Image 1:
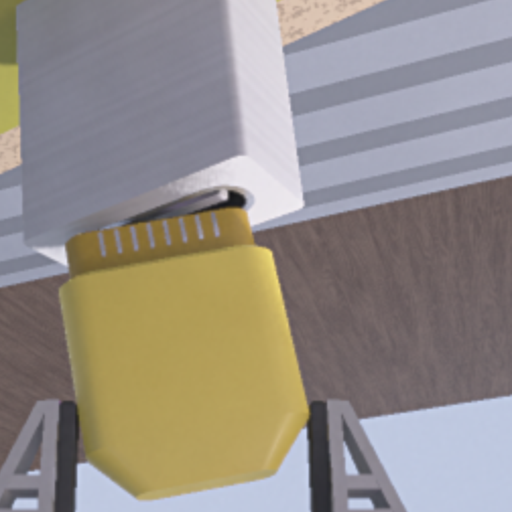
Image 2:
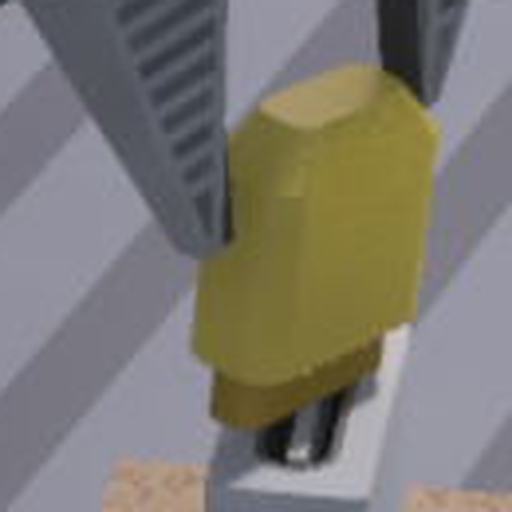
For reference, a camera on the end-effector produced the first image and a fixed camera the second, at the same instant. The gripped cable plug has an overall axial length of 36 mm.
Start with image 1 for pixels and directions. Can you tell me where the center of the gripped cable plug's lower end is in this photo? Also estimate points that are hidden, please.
x=156, y=230
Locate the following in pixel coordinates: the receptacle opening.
x=161, y=224
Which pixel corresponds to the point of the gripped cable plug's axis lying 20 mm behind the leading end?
x=183, y=366
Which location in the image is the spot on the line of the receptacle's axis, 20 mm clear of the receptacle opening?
x=172, y=359
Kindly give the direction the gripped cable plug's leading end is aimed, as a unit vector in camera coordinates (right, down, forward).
[-0.19, -0.94, 0.27]
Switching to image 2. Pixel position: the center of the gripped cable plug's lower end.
x=295, y=389
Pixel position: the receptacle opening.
x=309, y=402
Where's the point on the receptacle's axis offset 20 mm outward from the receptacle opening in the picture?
x=312, y=246
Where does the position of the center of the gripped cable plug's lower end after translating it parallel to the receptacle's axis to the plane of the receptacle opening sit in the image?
x=295, y=400
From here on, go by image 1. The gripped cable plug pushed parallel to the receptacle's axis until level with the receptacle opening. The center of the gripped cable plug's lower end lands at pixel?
x=155, y=220
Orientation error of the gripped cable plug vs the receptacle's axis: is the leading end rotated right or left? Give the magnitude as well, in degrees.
Left, 6 degrees
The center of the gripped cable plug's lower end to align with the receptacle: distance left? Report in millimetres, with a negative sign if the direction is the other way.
-0.7
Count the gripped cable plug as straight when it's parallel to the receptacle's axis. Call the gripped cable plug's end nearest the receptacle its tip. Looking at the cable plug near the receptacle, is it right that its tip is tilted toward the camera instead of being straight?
Yes
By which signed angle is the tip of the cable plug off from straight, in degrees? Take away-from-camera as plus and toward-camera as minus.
-2°
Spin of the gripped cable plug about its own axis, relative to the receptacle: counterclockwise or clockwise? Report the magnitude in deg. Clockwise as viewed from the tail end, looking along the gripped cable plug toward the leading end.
Clockwise, 32 degrees
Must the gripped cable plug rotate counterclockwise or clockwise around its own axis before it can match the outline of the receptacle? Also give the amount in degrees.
Counterclockwise, 32 degrees
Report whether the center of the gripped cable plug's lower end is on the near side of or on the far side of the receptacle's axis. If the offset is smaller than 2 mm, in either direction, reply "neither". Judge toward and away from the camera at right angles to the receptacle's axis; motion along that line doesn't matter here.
neither
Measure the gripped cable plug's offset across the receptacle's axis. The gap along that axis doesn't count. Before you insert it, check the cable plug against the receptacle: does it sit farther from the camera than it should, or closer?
Closer
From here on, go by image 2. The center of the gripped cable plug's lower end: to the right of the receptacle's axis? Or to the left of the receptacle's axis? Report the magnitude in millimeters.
Left, 1.6 mm
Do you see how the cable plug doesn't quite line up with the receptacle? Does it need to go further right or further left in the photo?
It needs to go further right.
